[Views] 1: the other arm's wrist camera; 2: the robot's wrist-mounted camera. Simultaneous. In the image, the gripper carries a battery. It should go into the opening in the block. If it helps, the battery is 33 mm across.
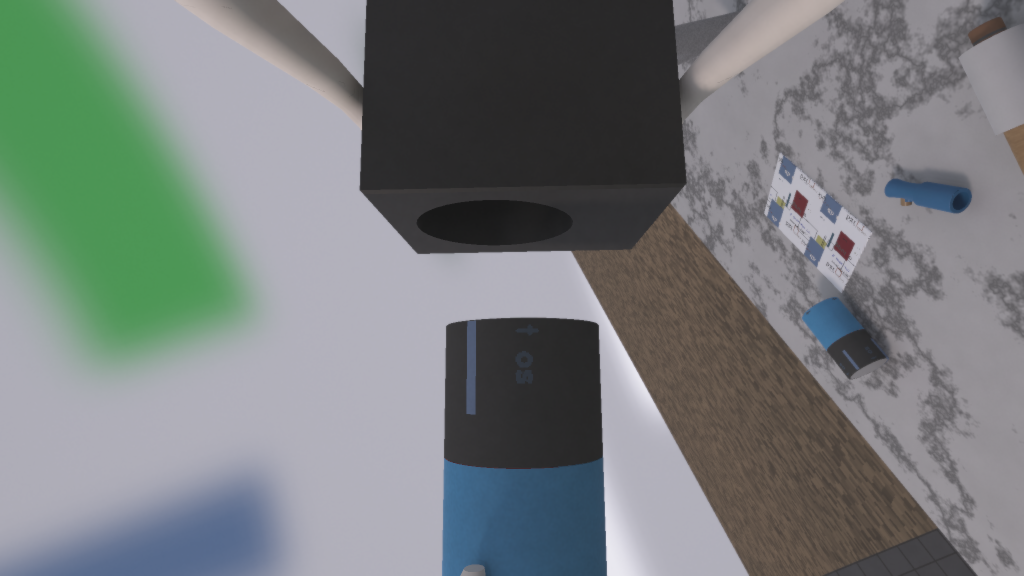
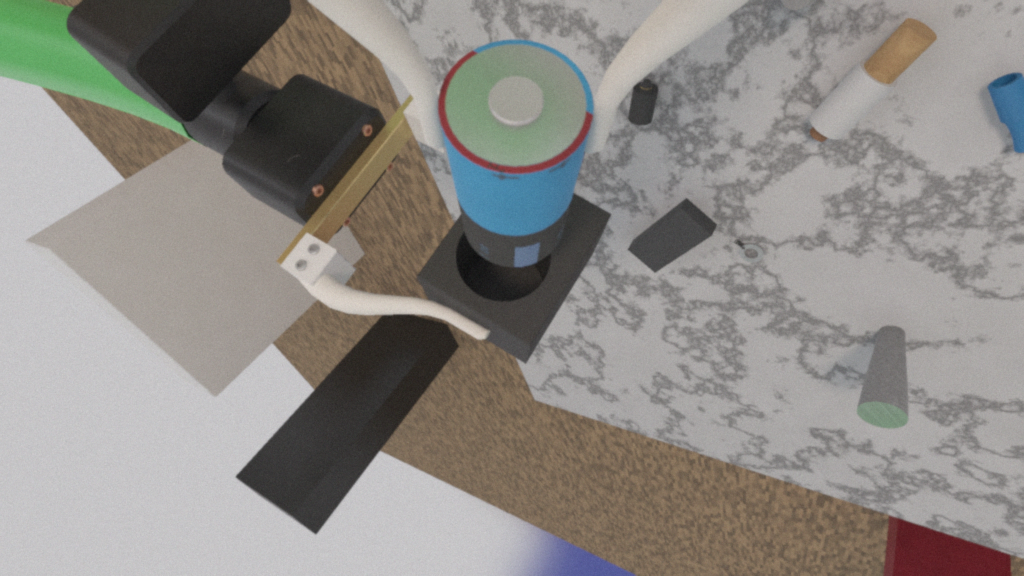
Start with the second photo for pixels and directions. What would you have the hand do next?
Shift the battery 3.5 mm left and 4.4 mm toward the camera. Then slide it straight in.
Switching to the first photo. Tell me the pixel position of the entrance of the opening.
(495, 225)
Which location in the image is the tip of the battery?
(522, 325)
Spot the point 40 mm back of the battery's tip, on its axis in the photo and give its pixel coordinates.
(524, 519)
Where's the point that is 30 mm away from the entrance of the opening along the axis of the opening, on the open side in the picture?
(496, 360)
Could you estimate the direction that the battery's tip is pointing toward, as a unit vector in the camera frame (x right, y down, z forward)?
[-0.01, -0.99, 0.17]
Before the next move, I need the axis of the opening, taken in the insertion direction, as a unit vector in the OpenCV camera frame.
[-0.02, -0.99, 0.17]
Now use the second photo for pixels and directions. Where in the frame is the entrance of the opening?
(503, 255)
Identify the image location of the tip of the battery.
(514, 219)
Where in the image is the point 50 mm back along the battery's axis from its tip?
(515, 132)
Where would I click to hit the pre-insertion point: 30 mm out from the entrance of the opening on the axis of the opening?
(502, 222)
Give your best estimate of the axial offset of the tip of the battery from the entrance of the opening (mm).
22.3 mm
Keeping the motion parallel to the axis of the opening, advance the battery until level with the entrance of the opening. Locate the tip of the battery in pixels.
(513, 244)
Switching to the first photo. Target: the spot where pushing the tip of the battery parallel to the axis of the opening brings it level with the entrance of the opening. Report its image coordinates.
(520, 226)
